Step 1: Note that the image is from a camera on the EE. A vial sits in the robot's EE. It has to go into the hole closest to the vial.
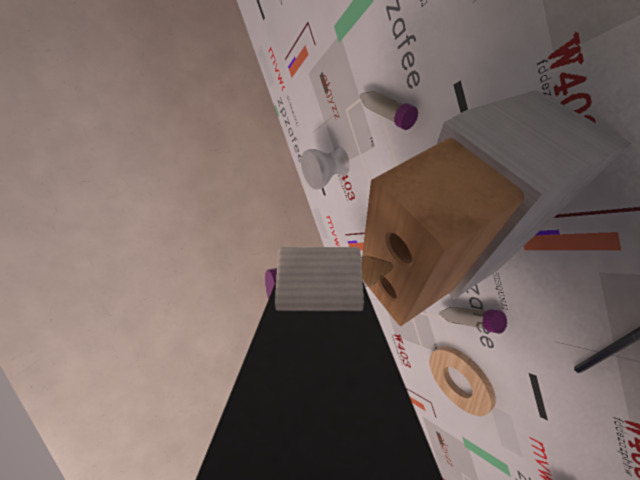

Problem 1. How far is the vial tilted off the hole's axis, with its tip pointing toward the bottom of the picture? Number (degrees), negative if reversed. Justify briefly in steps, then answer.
Tip at (390, 265)
30 mm back along its center line: (306, 283)
If it were straight, that would be at (313, 314)
The difference has a component of 29.5 px toward the top of the picture
At about 3.38 px/mm, that's 29.5 / 3.38 = 8.7 mm
Its back end leans asin(8.7 / 30) = 17° that way, so its tip points toward the bottom of the picture
So: 17

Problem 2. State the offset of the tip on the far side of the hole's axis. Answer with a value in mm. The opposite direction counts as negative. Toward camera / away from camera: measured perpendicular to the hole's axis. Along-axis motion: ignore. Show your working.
Tip at (390, 265), hole at (398, 249)
Gap along the axis ≈ 4.4 mm
Pushed straight in, it lands at (401, 259)
Its miss has a component of 2.5 px further from the camera
Scale that way ≈ 1.31 px/mm
Offset = 2.5 / 1.31 = 1.9 mm
So: 1.9

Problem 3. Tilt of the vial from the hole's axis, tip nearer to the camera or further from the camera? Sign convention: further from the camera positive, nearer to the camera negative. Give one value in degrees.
14
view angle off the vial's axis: 55°
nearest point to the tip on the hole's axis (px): (387, 256)
